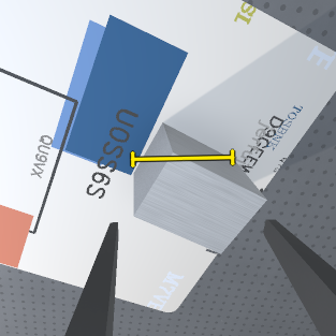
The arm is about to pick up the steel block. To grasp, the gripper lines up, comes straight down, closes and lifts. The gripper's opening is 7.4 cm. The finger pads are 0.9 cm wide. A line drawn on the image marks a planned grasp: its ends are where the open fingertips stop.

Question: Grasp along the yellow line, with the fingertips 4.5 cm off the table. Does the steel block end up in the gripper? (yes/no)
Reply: no
